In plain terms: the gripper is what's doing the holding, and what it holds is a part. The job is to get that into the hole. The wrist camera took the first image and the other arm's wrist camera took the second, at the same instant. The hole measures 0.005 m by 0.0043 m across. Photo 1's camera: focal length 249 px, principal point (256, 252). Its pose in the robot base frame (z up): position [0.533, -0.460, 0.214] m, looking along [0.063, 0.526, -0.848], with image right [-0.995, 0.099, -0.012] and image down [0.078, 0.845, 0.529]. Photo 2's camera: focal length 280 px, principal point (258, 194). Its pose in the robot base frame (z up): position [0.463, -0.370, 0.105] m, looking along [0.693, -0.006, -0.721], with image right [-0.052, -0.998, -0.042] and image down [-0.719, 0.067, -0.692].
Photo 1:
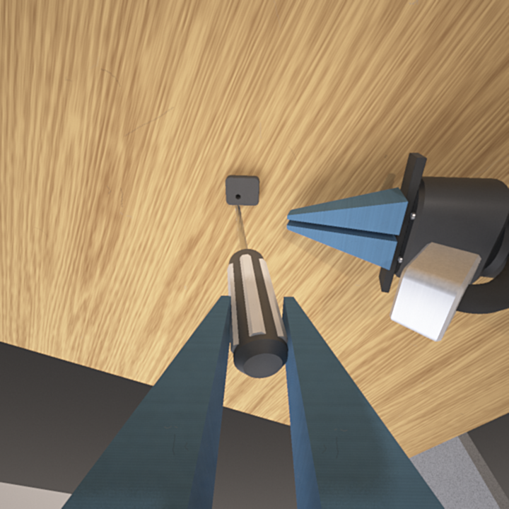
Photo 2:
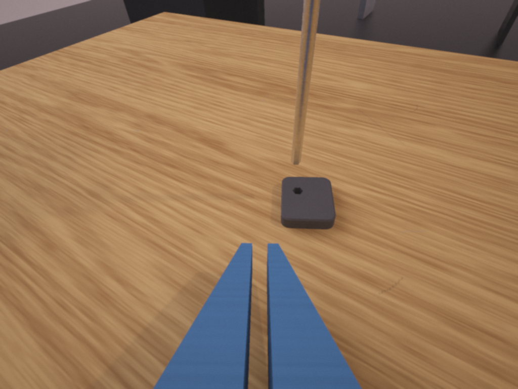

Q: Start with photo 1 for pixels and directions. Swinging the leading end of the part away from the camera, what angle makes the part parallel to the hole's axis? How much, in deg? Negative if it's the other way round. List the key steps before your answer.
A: Leading end at (237, 207)
50 mm back along its center line: (242, 235)
If it were straight, that would be at (231, 236)
The difference has a component of 3.0 px nearer to the camera
At about 1.39 px/mm, that's 3.0 / 1.39 = 2.2 mm
Its back end leans asin(2.2 / 50) = 3° that way, so its leading end points further from the camera
Answer: -3
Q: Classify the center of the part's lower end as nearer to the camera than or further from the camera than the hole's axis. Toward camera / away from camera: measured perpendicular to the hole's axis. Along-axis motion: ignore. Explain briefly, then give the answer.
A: Photo 1: leading end at (237, 207), hole at (238, 196)
Photo 2: leading end at (295, 162), hole at (297, 190)
Let g be the gap along the axis, d the offset away from photo 1's camera, and s the offset to the right in photo 1
s ≈ 1.4 mm
In photo 1 it looks 8.1 mm out along the axis: 0.34 g + 0.94 d - 0.01 s = 8.1
In photo 2 it looks 12.4 mm out along the axis: 0.7 g + 0.09 d - 0.7 s = 12.4
Solving: g = 18.9 mm, d = 1.8 mm
Answer: Further
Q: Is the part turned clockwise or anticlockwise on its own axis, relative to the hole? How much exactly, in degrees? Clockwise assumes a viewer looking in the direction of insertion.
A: Hard to tell from this view: somewhere between 7° clockwise and 30° anticlockwise. A closer look or another angle would help.
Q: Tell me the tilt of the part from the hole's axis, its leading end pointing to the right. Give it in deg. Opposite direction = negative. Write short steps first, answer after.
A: Leading end at (237, 207)
50 mm back along its center line: (242, 235)
If it were straight, that would be at (231, 236)
The difference has a component of 10.1 px to the right
At about 1.59 px/mm, that's 10.1 / 1.59 = 6.4 mm
Its back end leans asin(6.4 / 50) = 7° that way, so its leading end points to the left
Answer: -7
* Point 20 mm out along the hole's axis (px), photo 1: (236, 205)
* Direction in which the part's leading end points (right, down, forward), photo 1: [-0.12, -0.51, 0.85]
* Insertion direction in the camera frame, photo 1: [0.01, -0.53, 0.85]
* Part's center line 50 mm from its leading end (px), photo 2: (307, 46)
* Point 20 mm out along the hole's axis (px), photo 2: (300, 158)
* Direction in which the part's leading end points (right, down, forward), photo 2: [0.04, 0.59, 0.81]
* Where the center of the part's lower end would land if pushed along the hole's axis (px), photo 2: (293, 191)
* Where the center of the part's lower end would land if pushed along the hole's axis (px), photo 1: (239, 199)
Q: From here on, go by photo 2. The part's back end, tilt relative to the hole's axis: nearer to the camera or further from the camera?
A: Nearer
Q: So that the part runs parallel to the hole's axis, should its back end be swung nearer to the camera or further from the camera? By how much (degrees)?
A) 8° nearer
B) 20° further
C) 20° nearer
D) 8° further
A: D
